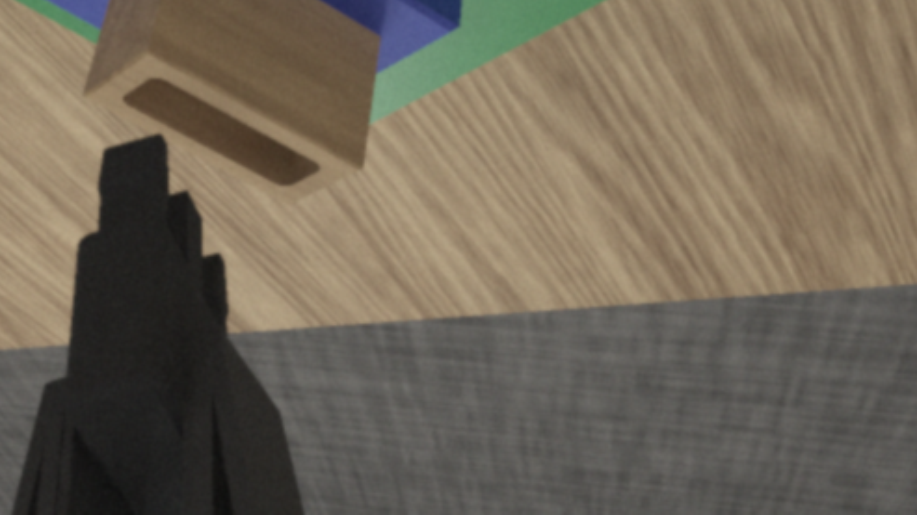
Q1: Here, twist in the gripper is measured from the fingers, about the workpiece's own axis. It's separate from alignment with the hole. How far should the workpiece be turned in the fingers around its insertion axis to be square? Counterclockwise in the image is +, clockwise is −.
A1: 7°
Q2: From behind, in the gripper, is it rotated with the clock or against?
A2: with
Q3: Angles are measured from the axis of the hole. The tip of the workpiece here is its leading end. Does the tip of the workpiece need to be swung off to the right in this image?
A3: Yes.
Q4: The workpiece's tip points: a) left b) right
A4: a
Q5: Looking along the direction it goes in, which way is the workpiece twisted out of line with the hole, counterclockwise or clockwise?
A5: It's twisted 34° clockwise out of line.
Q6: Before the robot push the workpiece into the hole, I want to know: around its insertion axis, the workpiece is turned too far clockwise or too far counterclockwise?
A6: Too far clockwise
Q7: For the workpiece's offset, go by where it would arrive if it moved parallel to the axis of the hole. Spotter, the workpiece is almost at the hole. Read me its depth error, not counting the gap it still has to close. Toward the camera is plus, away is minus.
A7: +3 mm
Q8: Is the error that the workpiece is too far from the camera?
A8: No
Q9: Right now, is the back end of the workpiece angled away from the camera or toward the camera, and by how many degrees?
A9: Toward the camera, 19 degrees
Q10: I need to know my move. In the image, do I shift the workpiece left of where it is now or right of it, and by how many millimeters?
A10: Right of it, 5 mm
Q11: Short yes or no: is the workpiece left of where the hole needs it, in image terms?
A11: Yes
